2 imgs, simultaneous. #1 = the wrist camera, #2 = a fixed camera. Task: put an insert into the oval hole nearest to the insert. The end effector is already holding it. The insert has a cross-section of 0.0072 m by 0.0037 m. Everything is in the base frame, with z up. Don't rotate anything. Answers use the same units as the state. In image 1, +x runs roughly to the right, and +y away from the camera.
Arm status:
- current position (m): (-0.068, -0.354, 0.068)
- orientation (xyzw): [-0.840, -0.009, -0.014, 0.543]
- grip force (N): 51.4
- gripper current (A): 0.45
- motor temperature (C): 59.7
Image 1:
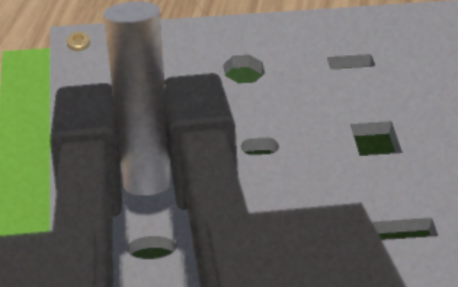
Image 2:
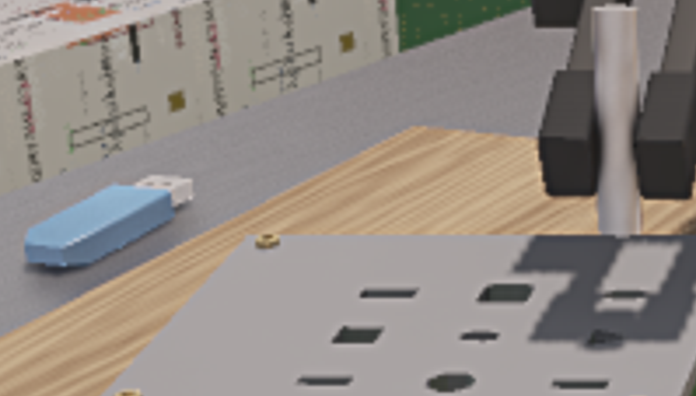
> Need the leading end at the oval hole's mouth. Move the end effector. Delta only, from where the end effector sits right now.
(0.000, -0.003, -0.012)
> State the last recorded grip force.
51.4 N
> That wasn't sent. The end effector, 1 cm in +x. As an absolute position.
(-0.058, -0.354, 0.068)
